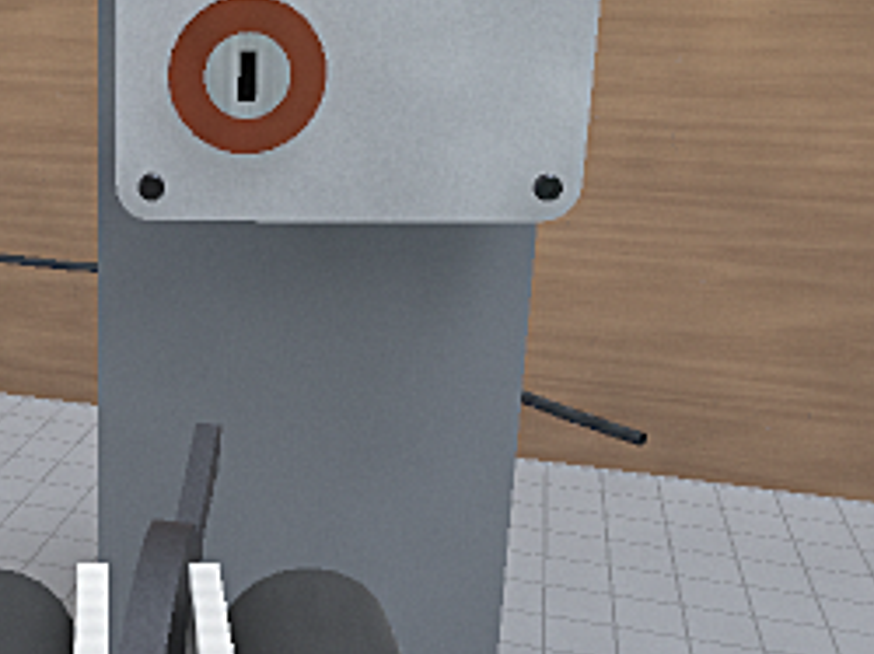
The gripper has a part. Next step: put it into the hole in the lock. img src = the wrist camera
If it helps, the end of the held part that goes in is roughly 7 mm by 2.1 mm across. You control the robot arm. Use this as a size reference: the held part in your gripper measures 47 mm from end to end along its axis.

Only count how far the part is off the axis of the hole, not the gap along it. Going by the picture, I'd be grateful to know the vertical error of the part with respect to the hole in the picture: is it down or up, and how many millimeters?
Down, 27.2 mm
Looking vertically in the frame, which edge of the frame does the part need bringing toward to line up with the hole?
The top edge
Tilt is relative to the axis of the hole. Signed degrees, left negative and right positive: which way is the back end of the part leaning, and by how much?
-11°
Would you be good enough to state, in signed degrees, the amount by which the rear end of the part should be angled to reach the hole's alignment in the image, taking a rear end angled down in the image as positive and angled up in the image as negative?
-17°
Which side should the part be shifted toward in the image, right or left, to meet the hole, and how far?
Right, 11.4 mm
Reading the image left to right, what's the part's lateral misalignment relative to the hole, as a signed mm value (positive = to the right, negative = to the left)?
-11.4 mm
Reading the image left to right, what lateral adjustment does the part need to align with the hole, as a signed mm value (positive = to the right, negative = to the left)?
+11.4 mm
